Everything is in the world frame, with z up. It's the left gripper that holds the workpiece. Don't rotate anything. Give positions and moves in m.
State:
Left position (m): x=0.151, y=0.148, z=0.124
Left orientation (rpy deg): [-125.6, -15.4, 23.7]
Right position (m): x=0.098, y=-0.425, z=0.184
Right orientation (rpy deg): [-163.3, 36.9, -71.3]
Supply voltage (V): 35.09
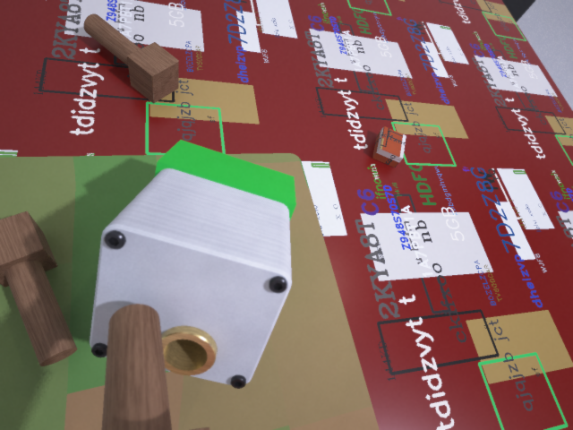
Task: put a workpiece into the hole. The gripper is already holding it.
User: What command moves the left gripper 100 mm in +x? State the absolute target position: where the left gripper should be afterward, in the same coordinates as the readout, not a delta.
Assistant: x=0.251, y=0.148, z=0.124
